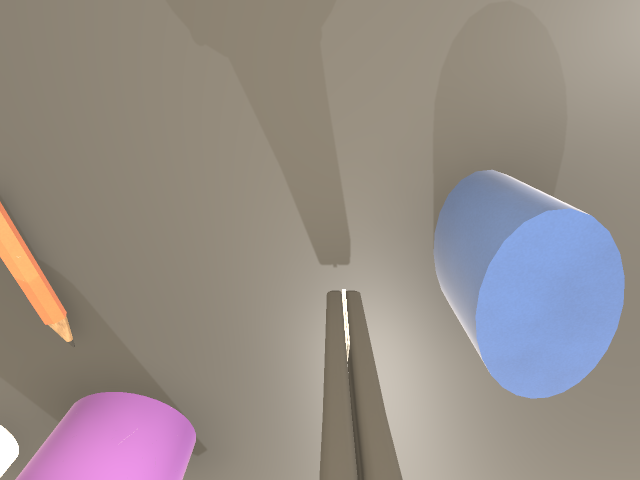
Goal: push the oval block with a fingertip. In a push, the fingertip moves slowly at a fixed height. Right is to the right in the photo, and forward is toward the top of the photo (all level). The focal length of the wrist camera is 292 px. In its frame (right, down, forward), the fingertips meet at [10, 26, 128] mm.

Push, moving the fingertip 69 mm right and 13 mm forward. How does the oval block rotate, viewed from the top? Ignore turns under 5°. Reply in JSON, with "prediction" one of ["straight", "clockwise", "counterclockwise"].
{"prediction": "straight"}

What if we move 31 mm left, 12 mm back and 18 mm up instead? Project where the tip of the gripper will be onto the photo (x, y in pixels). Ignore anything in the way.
[268, 349]

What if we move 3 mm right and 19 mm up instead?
[353, 330]

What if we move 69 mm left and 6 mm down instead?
[191, 288]

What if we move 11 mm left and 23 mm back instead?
[317, 335]

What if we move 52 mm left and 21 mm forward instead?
[216, 257]
